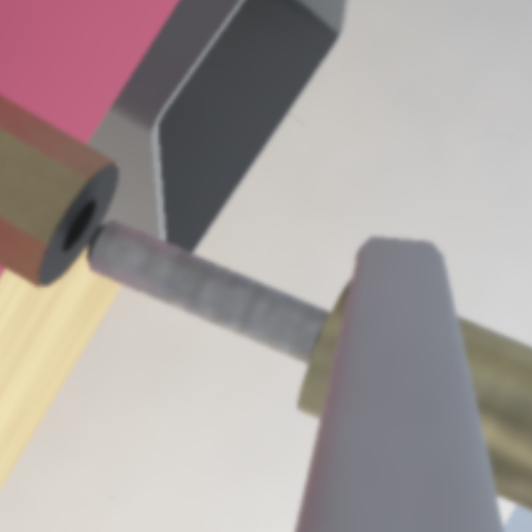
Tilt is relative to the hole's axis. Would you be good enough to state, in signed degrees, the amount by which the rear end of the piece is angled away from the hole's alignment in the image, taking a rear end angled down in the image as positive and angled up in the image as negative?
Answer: -7°
